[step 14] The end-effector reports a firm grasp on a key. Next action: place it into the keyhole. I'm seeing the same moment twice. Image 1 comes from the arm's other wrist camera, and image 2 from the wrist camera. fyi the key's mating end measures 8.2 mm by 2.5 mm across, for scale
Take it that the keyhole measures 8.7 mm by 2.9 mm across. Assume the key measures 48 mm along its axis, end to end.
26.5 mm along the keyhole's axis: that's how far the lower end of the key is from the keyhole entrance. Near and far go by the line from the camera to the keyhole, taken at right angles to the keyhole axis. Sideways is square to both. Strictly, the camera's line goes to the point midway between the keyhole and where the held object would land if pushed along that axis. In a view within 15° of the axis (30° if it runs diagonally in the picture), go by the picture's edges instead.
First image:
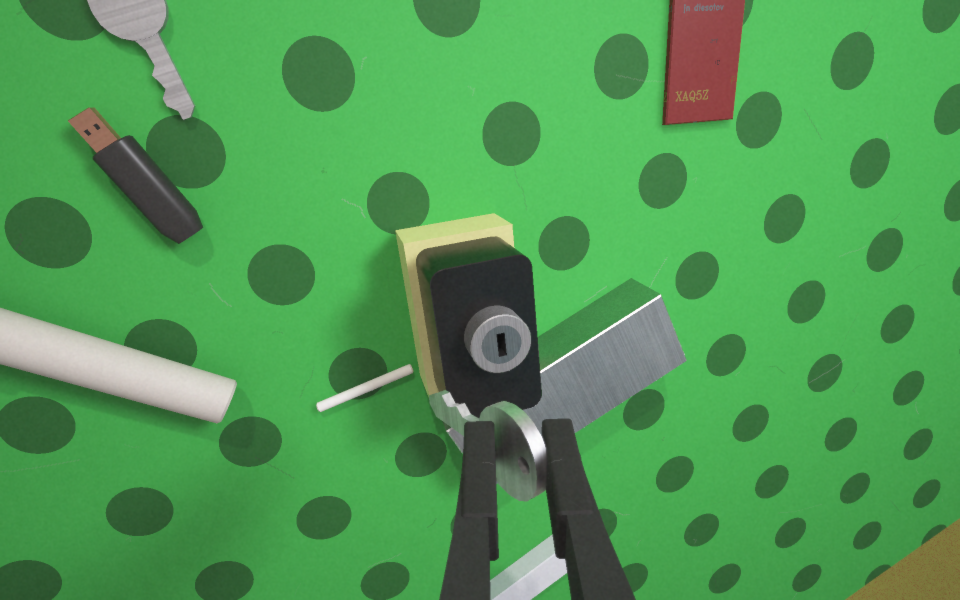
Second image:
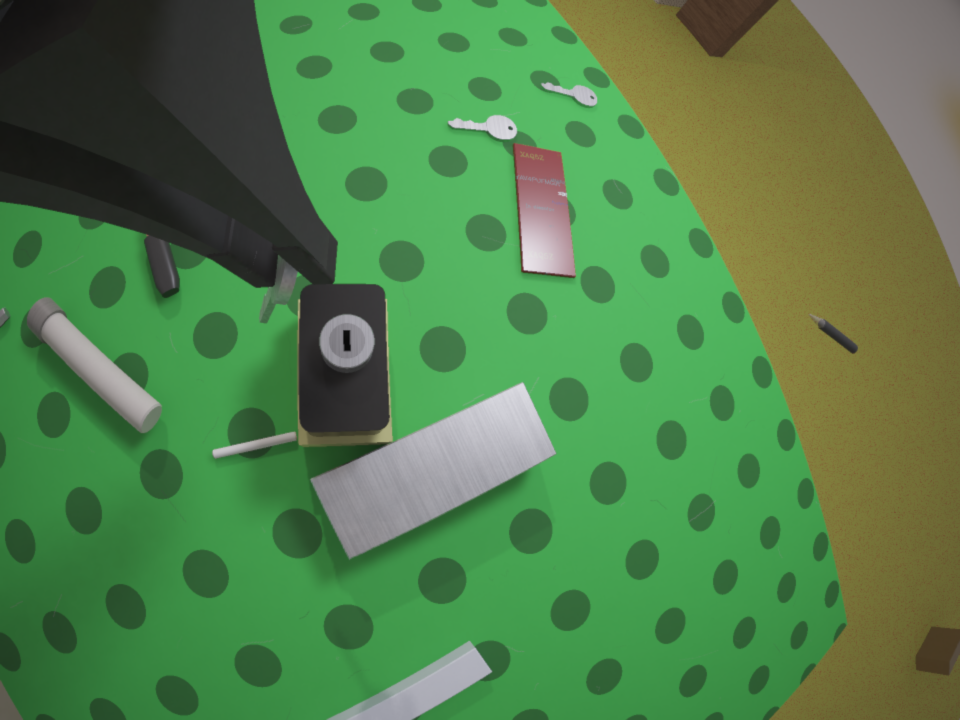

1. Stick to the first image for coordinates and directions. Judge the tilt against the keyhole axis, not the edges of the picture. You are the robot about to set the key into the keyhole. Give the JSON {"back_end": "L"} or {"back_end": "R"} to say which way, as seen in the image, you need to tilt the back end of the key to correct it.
{"back_end": "L"}
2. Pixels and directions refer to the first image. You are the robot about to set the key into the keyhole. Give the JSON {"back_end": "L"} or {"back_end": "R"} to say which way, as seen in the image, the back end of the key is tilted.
{"back_end": "R"}
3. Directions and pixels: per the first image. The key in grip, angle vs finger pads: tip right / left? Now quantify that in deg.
Left, 34 deg
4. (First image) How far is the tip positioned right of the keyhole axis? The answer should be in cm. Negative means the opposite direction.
-2.64
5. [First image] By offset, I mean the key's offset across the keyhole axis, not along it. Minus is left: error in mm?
-26.4 mm
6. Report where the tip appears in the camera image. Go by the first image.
(433, 398)
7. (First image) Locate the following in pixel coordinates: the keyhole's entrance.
(501, 344)
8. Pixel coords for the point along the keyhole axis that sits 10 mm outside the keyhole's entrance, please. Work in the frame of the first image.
(511, 357)
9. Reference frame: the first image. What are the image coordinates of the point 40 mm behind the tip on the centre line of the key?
(520, 456)
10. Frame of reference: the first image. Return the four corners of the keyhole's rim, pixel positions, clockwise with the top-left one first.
(496, 334), (504, 332), (506, 355), (498, 357)
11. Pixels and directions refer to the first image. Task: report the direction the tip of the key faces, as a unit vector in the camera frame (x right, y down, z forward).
[-0.56, -0.17, 0.81]
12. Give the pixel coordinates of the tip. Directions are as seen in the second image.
(263, 314)
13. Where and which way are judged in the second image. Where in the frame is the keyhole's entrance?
(346, 340)
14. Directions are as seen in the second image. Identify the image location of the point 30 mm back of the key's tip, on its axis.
(281, 274)
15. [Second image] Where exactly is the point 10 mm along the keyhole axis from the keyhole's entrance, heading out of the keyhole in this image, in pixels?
(347, 333)
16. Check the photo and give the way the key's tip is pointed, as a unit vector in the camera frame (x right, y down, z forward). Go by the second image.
[-0.56, 0.28, 0.78]
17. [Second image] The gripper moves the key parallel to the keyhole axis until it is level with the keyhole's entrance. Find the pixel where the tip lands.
(273, 336)
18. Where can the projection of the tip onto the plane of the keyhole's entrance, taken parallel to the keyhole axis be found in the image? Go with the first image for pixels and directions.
(417, 357)
